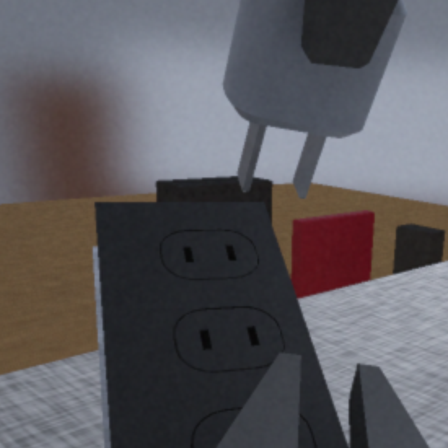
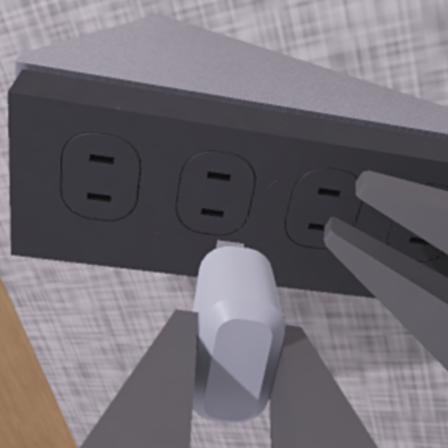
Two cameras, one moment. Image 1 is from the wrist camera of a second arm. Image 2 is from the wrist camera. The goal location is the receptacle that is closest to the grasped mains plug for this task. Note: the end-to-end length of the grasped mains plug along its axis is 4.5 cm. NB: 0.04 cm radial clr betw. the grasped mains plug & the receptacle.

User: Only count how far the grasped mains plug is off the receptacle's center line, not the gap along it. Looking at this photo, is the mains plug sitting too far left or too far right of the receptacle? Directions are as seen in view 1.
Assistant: It's sitting too far right.
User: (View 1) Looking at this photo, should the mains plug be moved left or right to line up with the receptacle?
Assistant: It should be moved left.
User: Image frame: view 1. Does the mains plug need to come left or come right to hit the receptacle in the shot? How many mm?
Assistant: Left, 5.3 mm
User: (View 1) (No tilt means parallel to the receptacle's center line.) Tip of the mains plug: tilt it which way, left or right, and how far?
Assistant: 7.4° to the right
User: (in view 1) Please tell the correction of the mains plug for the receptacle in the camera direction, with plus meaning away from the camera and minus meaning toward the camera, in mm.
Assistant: -1.0 mm
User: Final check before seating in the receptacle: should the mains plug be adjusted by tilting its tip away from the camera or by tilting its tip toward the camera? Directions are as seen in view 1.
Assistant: It should be adjusted by tilting its tip 2.9° away from the camera.
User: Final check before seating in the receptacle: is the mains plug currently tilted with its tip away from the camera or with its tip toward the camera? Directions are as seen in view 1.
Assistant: It is tilted with its tip 2.9° toward the camera.
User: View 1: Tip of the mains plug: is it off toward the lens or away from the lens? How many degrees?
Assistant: Toward the lens, 2.9°
